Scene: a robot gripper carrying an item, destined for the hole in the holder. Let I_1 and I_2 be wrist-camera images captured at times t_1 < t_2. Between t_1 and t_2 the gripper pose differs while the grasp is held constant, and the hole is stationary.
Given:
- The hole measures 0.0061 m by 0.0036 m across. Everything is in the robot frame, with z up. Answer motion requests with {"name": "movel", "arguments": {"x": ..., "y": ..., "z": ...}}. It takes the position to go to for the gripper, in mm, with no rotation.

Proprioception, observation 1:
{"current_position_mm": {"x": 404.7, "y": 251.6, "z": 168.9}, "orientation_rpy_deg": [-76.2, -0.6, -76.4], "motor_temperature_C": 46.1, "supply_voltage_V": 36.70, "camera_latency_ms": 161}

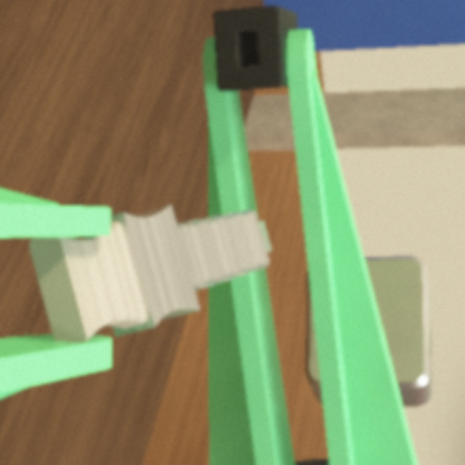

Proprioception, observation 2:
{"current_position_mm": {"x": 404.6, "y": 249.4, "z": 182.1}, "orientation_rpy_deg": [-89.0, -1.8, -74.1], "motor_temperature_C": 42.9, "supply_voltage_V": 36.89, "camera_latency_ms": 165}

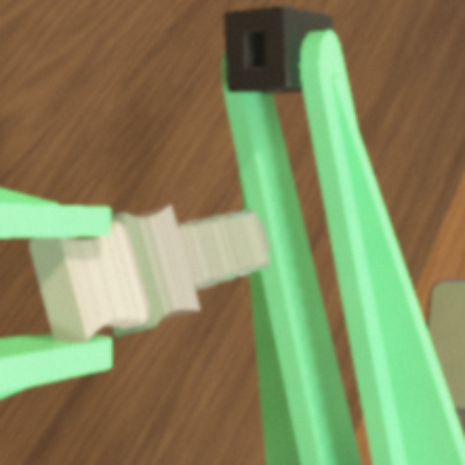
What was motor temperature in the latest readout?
42.9 C

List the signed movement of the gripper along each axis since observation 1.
{"x": -0.1, "y": -2.2, "z": 13.2}
